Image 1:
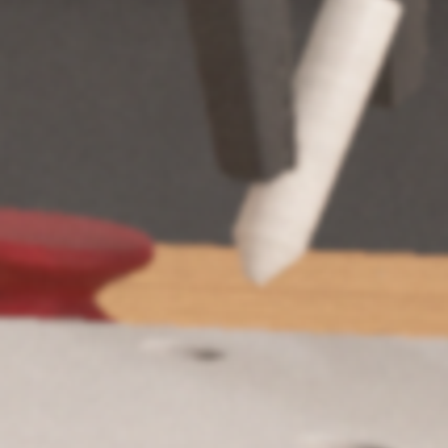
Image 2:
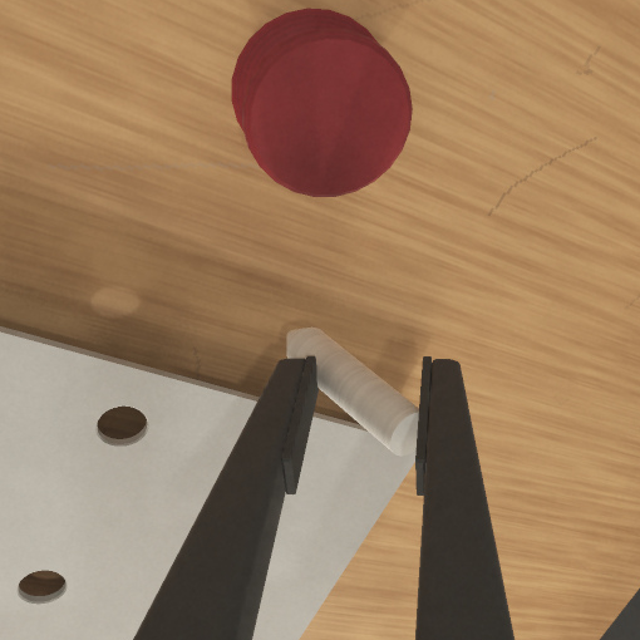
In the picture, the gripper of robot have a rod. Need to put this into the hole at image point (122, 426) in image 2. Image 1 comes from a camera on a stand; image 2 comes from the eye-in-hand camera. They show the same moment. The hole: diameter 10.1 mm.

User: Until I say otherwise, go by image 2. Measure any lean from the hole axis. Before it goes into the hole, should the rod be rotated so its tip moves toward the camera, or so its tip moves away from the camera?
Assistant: It should be rotated so its tip moves away from the camera.
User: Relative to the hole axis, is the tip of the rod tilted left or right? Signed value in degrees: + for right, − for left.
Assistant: -21
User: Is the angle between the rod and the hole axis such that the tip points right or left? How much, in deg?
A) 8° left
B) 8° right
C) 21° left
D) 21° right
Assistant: C
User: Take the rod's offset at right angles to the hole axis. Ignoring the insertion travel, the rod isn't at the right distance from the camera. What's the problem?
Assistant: It's too close to the camera.
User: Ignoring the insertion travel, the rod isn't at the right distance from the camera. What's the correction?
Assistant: Move it farther from the camera.
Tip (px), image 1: x=252, y=281
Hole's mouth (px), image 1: x=182, y=350
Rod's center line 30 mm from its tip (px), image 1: x=335, y=73
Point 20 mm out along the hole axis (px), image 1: x=206, y=193
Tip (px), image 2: x=291, y=335
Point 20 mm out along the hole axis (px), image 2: x=128, y=488
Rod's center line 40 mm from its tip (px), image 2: x=408, y=432
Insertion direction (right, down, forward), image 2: [-0.33, -0.55, 0.76]
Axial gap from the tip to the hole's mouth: 2.8 mm
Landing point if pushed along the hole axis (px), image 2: x=289, y=328
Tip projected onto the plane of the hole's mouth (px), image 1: x=249, y=301
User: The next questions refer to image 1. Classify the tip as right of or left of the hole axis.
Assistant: Right
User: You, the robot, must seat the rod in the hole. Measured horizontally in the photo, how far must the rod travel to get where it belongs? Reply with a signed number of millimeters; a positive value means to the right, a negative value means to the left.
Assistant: -7.3 mm
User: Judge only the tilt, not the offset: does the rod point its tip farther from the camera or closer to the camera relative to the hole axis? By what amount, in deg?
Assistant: Closer, 17°
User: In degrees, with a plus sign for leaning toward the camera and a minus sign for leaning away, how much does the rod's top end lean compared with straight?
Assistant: -17°
